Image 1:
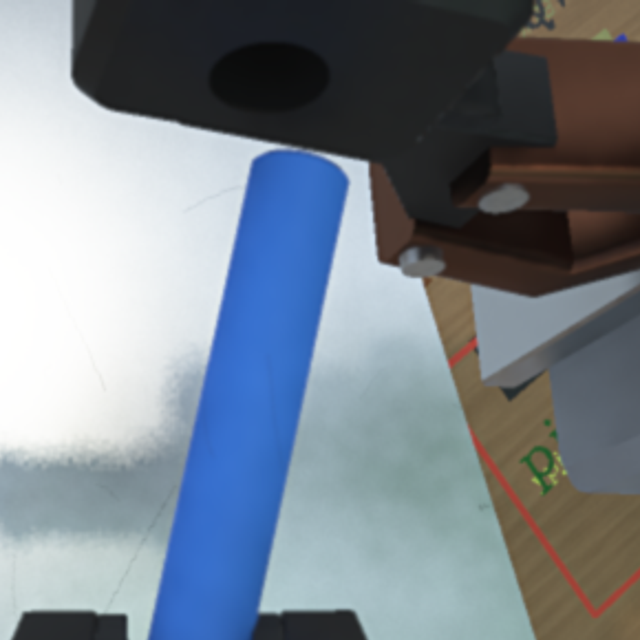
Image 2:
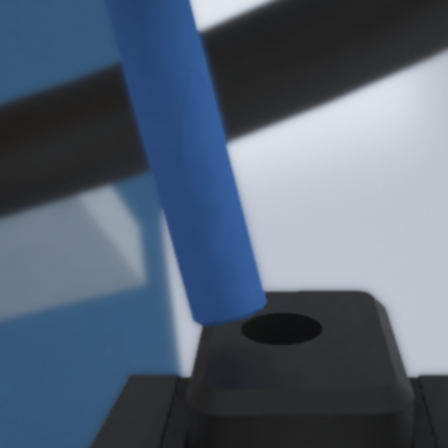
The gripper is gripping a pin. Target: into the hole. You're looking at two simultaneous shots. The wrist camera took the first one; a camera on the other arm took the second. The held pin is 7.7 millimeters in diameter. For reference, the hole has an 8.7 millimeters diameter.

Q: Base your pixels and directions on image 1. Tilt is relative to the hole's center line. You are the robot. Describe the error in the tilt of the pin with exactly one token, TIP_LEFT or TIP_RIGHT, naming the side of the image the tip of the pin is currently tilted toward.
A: TIP_RIGHT

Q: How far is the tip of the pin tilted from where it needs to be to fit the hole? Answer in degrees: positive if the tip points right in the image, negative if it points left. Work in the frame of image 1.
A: +13.2°

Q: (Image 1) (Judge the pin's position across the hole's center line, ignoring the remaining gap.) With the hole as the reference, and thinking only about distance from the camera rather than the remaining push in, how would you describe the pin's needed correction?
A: Closer to the camera

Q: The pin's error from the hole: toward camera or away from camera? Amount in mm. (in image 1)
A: Away from camera, 6.4 mm.

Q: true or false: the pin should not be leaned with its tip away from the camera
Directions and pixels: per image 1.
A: false

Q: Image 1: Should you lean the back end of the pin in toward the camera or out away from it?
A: toward
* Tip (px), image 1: (301, 167)
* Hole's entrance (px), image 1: (269, 79)
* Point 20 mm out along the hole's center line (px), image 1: (274, 341)
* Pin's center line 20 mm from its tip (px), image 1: (246, 423)
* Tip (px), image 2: (230, 315)
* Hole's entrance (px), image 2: (281, 328)
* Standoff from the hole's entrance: 3.4 mm
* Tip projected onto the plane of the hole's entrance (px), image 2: (232, 346)
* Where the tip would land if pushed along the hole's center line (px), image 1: (300, 127)

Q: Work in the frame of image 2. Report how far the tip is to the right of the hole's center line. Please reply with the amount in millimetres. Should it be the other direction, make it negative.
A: -5.2

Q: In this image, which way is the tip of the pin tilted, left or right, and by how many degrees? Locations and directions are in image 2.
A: Right, 12.7 degrees

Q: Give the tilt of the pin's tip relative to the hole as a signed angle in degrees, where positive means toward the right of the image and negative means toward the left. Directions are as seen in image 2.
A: +12.7°
